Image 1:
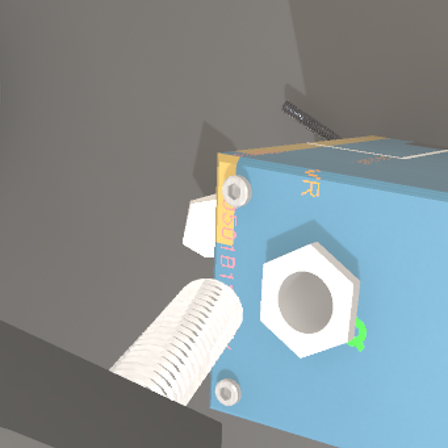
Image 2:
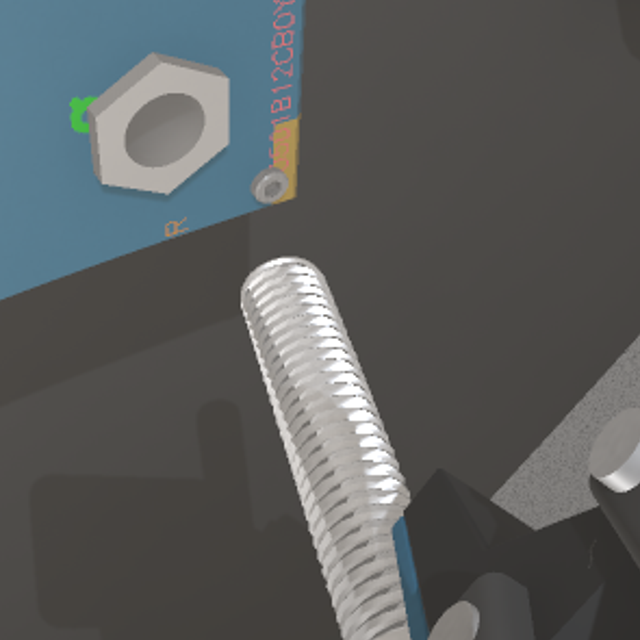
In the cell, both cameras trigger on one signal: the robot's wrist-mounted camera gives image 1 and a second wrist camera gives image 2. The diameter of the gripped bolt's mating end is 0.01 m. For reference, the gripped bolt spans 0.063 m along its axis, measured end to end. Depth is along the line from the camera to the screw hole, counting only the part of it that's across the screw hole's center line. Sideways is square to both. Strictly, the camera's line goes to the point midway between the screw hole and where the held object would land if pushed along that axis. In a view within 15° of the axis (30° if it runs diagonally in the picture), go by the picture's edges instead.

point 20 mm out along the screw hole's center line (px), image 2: (241, 220)

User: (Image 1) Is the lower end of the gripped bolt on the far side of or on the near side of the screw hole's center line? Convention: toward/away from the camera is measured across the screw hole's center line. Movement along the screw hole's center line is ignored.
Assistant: near side

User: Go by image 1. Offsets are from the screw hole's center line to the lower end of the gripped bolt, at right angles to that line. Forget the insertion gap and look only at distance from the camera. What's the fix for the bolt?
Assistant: Move it away from the camera.

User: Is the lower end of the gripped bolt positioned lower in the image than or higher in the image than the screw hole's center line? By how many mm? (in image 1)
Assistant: higher, 4.6 mm
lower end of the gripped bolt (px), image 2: (282, 289)
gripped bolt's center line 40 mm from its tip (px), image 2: (376, 560)
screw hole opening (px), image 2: (165, 130)
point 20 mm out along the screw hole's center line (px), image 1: (244, 329)
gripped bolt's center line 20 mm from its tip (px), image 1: (165, 367)

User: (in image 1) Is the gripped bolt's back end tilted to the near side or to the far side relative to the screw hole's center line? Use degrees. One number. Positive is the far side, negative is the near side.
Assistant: -12

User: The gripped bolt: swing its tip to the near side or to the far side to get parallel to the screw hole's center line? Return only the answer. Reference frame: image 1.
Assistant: near side
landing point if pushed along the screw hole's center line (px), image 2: (174, 158)
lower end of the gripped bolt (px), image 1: (211, 309)

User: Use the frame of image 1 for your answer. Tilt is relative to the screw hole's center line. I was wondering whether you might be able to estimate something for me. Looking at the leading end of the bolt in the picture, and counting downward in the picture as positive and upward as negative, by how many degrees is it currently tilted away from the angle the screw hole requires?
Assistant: -14°

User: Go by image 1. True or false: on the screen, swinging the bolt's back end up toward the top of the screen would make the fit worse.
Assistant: False
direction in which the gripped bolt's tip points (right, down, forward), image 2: [-0.18, -0.78, 0.60]
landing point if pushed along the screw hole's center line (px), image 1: (302, 274)
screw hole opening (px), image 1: (305, 302)
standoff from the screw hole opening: 27.9 mm

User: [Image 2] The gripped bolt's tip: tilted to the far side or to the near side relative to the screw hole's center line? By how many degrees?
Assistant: far side, 14 degrees
